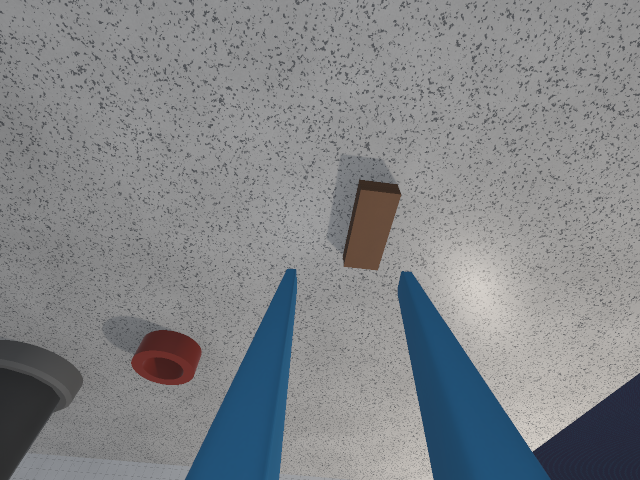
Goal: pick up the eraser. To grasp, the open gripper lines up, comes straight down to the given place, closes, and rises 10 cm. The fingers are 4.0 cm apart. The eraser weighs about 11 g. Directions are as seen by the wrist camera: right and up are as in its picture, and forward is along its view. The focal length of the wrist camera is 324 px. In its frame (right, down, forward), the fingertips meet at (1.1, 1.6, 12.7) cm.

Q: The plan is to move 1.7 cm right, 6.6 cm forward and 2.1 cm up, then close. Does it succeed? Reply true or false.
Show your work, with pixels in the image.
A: Open fingertips: (333, 230) and (401, 231)
Their height above the table: 0.5 cm
Way in: clear.
The fingers overlap it by 0.7 cm from their tips.
Width at the pads: 2.2 cm
Once gripped, the pads press on it head-on.
Weight: about 11 g
Center of mass: (369, 227), 0.3 cm horizontally from the middle of where it's gripped
The pads can hold that.
Answer: true

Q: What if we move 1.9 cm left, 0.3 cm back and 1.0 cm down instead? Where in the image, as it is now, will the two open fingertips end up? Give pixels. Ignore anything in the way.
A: (246, 304) and (350, 306)

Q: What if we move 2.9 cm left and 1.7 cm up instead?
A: (223, 234) and (325, 236)
